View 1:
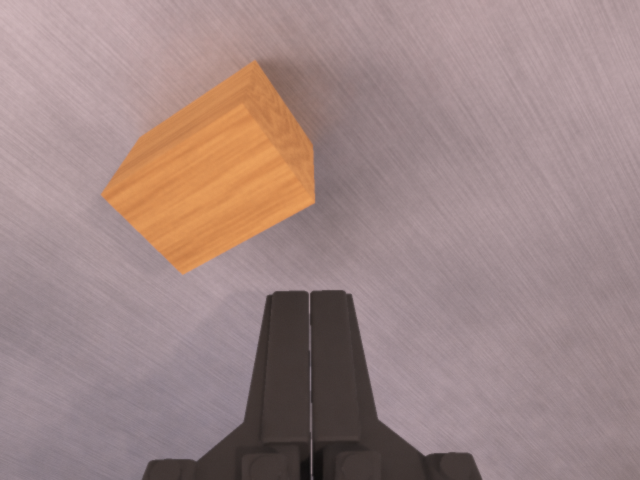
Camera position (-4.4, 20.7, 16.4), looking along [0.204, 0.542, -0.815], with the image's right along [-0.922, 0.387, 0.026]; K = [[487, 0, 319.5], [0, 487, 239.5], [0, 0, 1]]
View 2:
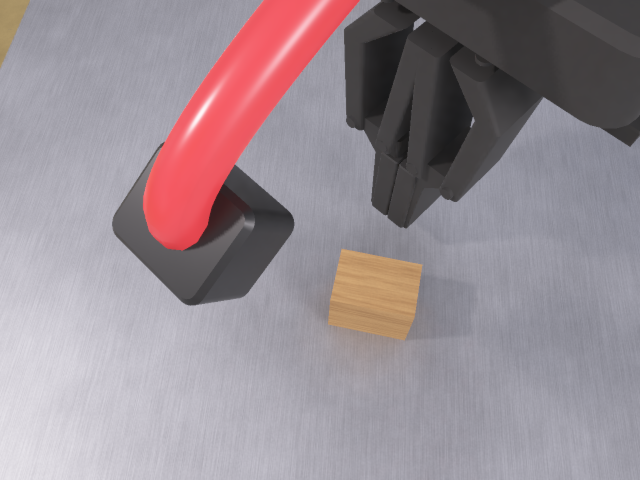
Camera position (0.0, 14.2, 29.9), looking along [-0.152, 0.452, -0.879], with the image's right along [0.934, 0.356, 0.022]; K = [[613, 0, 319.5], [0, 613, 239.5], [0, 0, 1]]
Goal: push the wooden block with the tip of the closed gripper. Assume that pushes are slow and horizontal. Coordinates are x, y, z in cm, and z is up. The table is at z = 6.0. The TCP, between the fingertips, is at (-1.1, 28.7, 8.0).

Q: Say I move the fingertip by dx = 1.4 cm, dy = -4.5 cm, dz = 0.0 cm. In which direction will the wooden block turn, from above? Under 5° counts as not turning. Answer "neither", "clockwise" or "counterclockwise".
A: clockwise

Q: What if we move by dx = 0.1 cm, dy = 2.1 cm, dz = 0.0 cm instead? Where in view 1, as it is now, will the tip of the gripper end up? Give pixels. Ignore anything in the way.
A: (337, 381)

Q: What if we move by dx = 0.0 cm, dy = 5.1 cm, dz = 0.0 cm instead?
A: (378, 441)
